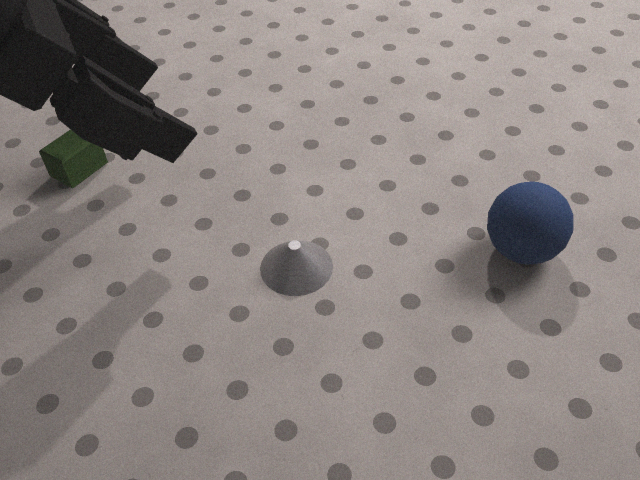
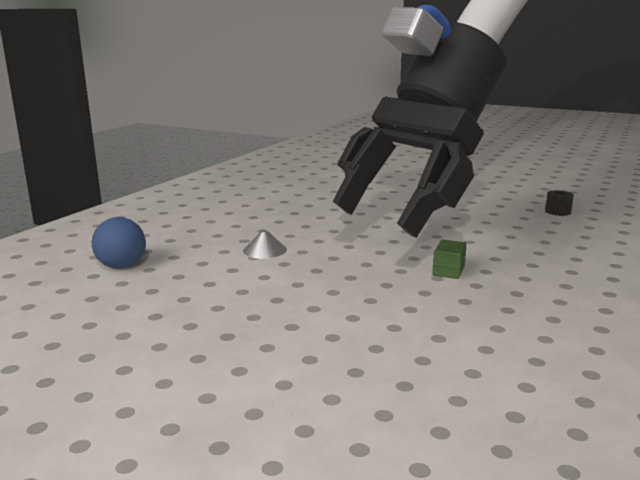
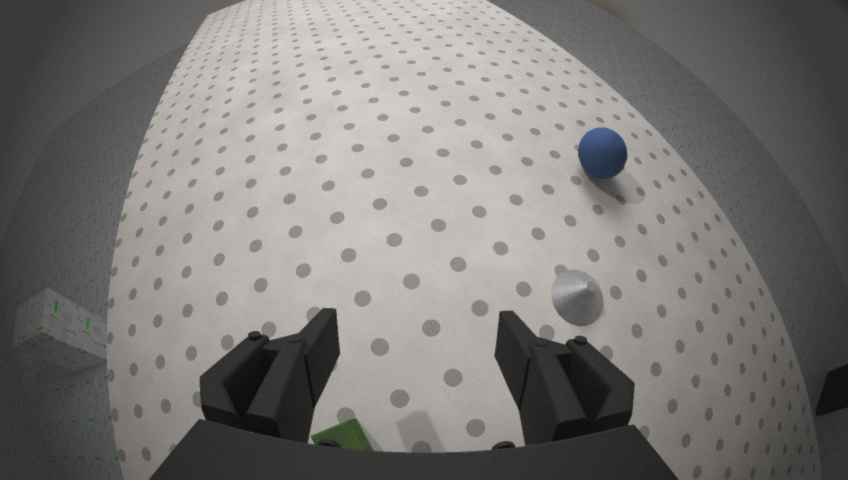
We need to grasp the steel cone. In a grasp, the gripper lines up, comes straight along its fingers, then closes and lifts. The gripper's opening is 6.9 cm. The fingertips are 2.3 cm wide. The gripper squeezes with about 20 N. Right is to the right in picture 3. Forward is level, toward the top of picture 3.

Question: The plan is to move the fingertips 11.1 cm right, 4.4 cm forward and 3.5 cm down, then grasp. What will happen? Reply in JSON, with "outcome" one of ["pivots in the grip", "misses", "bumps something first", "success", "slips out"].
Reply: {"outcome": "slips out"}

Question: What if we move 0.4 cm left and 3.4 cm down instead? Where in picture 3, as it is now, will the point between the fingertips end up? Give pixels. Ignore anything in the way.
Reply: (409, 349)

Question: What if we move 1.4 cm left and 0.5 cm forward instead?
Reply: (385, 323)

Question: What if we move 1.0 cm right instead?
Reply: (441, 335)

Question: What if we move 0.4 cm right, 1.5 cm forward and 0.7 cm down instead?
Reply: (425, 307)

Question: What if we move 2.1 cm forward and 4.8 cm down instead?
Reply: (417, 319)

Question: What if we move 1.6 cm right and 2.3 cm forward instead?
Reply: (454, 285)

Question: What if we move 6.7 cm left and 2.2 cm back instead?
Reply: (265, 373)

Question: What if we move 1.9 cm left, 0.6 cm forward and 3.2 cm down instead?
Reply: (381, 337)
